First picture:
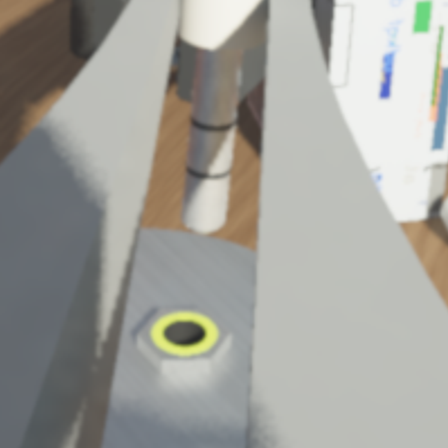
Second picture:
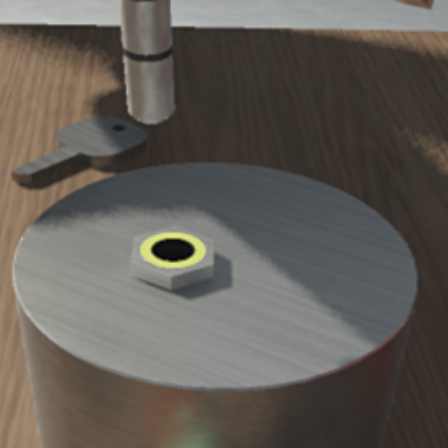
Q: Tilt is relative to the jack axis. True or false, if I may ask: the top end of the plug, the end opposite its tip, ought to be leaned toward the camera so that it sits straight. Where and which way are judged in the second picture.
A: False

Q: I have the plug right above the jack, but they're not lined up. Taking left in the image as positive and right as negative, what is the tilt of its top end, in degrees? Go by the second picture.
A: 2°

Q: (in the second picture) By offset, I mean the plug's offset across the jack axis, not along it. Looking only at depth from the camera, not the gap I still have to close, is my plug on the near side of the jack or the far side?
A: It's on the far side.

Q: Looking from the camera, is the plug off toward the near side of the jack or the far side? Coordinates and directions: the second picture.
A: Far side

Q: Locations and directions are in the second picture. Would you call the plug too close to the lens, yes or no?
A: No

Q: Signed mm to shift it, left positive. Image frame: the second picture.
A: -2.7 mm
